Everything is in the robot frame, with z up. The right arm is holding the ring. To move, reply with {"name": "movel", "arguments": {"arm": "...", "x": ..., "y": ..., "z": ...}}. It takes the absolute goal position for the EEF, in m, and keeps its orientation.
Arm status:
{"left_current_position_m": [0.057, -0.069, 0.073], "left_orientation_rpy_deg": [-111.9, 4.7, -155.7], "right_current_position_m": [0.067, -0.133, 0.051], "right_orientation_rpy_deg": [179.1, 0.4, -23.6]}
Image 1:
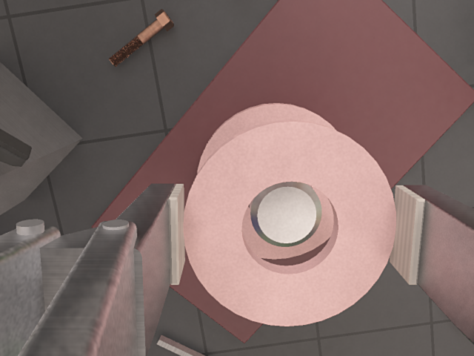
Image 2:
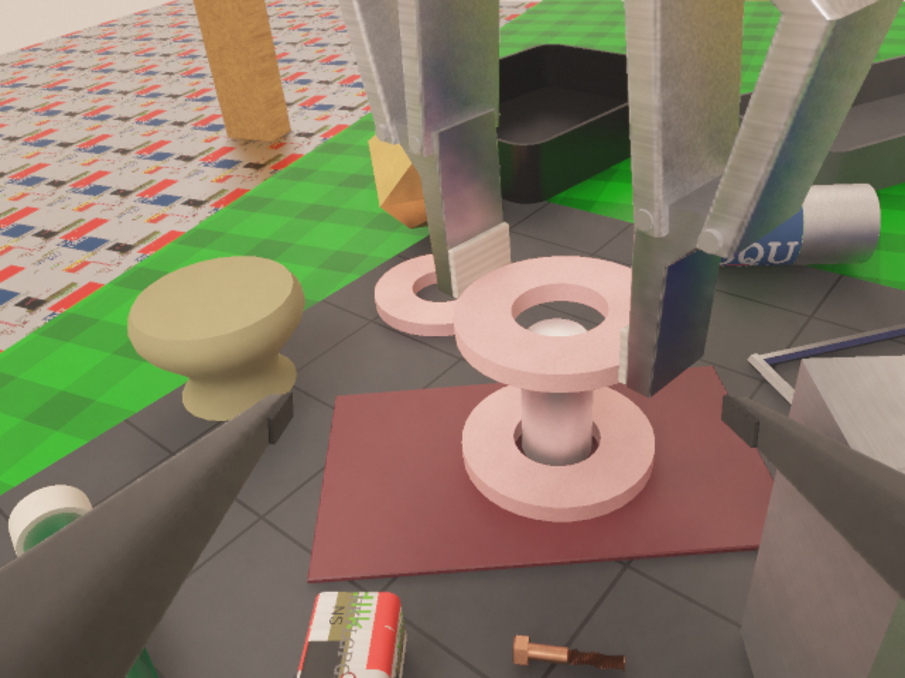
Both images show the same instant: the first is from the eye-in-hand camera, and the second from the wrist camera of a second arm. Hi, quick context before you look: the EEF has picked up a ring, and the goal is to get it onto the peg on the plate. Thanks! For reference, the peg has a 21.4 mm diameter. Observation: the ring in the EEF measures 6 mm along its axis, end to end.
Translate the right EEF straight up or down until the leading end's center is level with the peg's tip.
{"name": "movel", "arguments": {"arm": "right", "x": 0.067, "y": -0.133, "z": 0.049}}
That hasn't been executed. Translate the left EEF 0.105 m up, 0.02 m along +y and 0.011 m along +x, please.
{"name": "movel", "arguments": {"arm": "left", "x": 0.068, "y": -0.049, "z": 0.178}}
